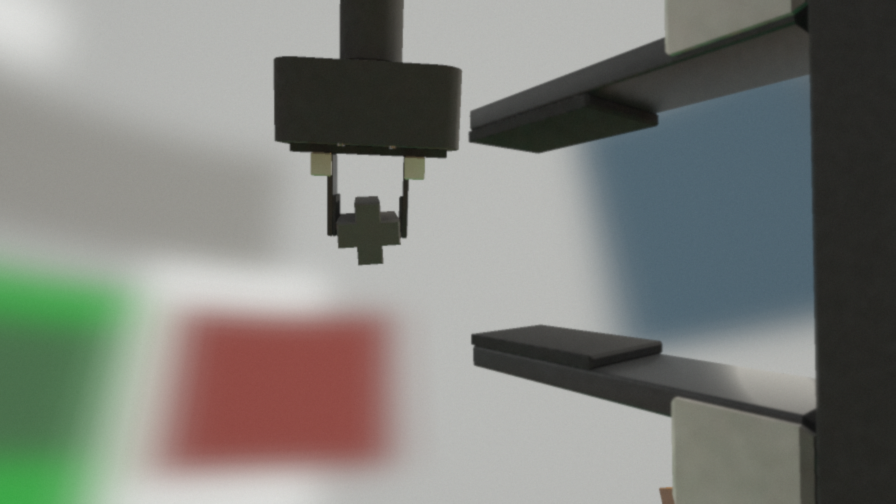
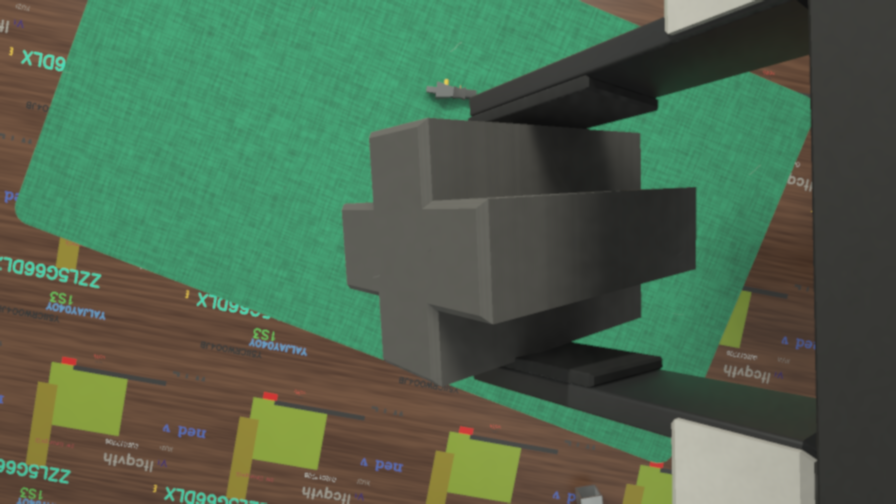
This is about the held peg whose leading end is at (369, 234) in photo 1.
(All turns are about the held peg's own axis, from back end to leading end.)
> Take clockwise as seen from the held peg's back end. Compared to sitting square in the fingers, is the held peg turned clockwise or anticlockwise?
clockwise
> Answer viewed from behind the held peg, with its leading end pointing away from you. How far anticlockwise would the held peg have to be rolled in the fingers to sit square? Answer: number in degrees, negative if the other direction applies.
4.3
